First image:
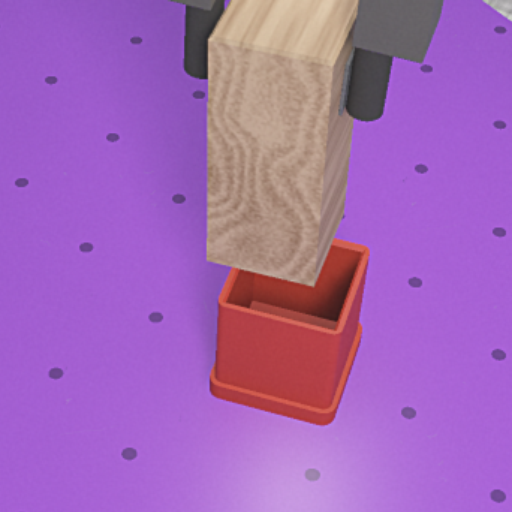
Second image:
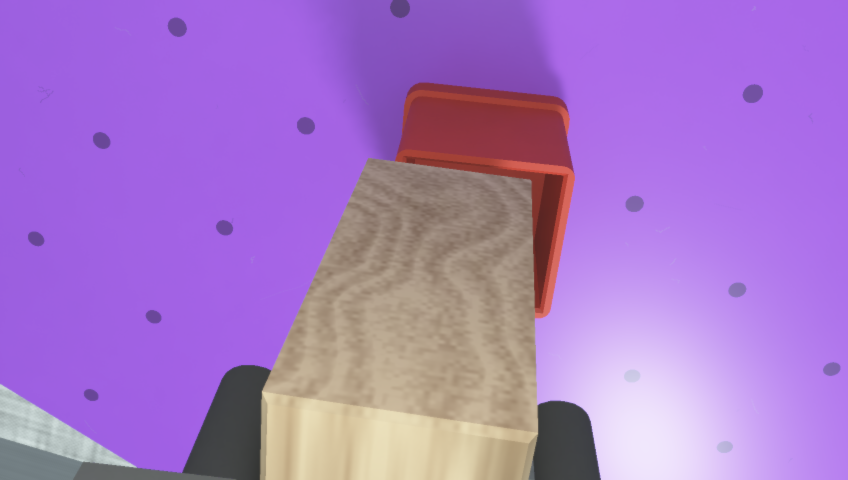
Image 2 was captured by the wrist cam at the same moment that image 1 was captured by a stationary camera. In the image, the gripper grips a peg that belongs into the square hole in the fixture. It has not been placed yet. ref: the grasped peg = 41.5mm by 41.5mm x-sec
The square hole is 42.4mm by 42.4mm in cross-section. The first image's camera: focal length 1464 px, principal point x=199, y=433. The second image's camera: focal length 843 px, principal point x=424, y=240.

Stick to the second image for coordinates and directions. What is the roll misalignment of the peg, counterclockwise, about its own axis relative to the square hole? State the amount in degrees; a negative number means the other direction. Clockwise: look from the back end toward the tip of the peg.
-1

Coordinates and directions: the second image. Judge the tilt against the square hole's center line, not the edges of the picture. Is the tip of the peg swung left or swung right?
It's swung right.

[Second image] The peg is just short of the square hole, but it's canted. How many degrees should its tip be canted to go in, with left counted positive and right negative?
+2°

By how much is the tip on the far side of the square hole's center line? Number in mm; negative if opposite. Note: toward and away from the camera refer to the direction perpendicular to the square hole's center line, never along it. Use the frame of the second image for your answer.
-5

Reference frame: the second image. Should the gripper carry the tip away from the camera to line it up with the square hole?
Yes

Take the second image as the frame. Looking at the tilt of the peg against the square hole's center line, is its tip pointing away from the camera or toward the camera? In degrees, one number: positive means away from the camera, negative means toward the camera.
1

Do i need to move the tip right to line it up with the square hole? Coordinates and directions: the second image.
Yes

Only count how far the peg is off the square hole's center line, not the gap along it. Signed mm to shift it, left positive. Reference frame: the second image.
-10 mm
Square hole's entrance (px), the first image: x=295, y=275
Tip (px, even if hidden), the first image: x=276, y=238
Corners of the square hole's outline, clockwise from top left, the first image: x=258, y=224, x=362, y=250, x=334, y=328, x=225, y=300
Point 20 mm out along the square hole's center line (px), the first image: x=299, y=238
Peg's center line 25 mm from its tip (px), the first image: x=279, y=189
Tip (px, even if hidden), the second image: x=440, y=239
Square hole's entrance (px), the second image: x=475, y=237
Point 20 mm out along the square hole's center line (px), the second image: x=474, y=273
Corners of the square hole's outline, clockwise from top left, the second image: x=406, y=159, x=564, y=176, x=540, y=310, x=395, y=293
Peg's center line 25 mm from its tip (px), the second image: x=431, y=285
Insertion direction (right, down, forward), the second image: [0.08, -0.47, 0.88]
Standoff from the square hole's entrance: 12 mm
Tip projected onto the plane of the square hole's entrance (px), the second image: x=443, y=219
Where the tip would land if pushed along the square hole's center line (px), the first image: x=274, y=260

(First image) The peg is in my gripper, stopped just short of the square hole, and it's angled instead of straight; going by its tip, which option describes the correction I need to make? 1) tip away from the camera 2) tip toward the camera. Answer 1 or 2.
1

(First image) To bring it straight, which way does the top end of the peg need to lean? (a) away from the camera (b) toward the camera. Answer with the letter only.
b
